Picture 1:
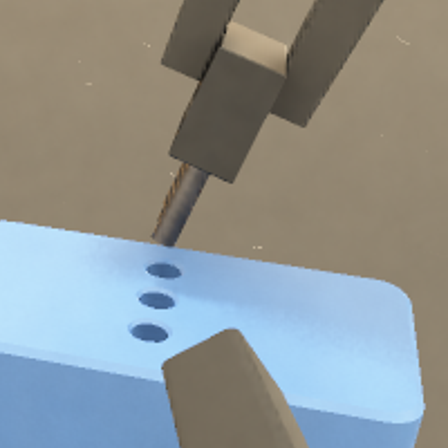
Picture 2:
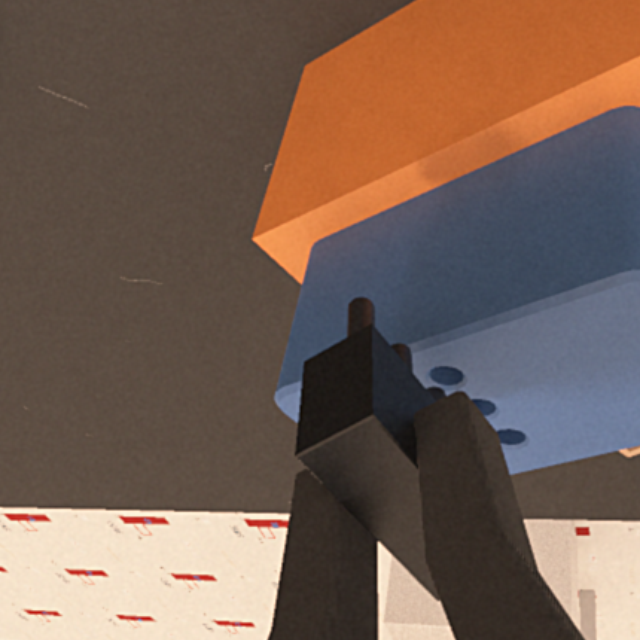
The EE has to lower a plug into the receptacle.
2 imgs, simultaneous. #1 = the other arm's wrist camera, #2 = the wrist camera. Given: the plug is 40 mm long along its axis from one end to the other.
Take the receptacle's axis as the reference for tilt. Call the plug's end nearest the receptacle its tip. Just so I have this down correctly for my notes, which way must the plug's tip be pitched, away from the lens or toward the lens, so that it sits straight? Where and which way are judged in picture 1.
Away

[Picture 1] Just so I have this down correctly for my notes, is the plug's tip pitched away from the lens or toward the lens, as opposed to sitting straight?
Toward

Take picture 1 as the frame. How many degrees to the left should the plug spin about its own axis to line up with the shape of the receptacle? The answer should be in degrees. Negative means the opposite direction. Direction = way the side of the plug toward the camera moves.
-2

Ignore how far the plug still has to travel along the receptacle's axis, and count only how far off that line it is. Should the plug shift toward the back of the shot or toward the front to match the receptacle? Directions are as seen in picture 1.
Toward the front

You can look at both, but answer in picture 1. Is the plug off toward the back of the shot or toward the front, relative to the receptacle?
Toward the back

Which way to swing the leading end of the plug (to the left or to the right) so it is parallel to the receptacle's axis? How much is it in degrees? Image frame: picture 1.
Right, 17°
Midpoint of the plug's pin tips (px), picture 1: (168, 224)
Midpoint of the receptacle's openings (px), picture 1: (157, 297)
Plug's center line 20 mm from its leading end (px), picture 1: (211, 136)
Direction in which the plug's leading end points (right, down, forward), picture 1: [-0.36, 0.85, 0.38]
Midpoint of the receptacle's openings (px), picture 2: (479, 410)
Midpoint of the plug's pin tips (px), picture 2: (398, 353)
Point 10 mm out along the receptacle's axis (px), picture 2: (476, 454)
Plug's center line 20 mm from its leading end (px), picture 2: (402, 426)
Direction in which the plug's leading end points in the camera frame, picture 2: [0.00, -0.54, 0.84]
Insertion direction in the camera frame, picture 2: [0.14, -0.76, 0.64]
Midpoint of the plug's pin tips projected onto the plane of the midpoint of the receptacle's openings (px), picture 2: (400, 341)
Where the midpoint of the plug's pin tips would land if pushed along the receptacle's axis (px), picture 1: (166, 236)

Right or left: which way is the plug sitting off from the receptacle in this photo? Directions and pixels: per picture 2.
left
